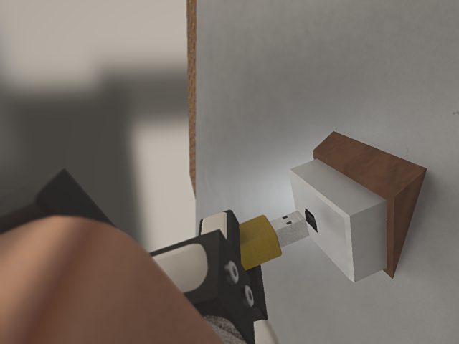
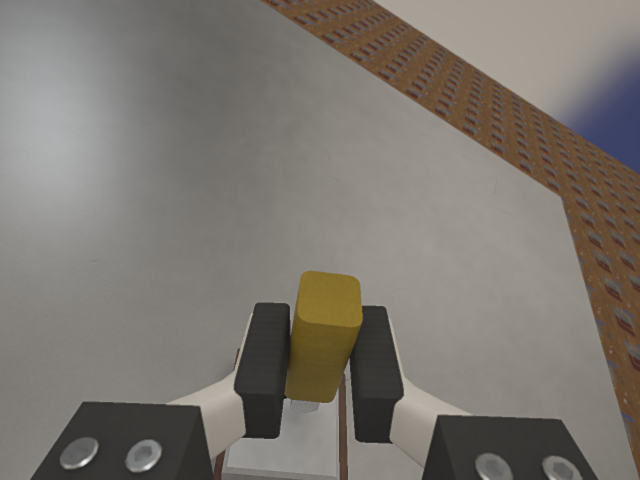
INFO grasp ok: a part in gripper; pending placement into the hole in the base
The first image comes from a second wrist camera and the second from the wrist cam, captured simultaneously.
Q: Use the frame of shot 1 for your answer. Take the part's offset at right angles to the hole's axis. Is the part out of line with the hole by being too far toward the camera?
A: Yes
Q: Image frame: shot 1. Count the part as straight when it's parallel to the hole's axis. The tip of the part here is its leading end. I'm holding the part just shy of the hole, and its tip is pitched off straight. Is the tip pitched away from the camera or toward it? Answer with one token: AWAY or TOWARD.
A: TOWARD
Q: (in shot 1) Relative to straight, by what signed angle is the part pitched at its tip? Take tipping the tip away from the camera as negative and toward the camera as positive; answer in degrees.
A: +3.7°
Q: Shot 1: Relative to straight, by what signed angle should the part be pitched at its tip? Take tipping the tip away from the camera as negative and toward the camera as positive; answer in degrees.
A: -3.7°
